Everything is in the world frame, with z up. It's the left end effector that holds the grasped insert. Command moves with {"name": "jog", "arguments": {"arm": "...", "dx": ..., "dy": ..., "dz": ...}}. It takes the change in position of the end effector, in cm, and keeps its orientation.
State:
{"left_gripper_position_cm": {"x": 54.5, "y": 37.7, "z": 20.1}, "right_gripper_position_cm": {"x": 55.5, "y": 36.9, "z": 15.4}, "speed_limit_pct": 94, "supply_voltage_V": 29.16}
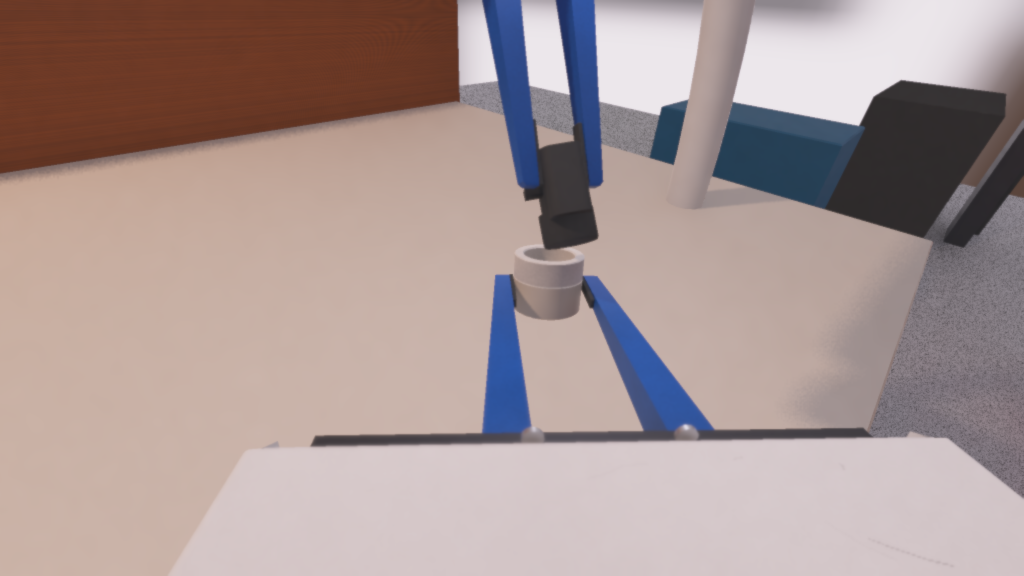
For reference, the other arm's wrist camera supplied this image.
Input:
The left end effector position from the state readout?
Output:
{"x": 54.5, "y": 37.7, "z": 20.1}

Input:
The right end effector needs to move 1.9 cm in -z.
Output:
{"name": "jog", "arguments": {"arm": "right", "dx": 0.0, "dy": 0.0, "dz": -1.9}}
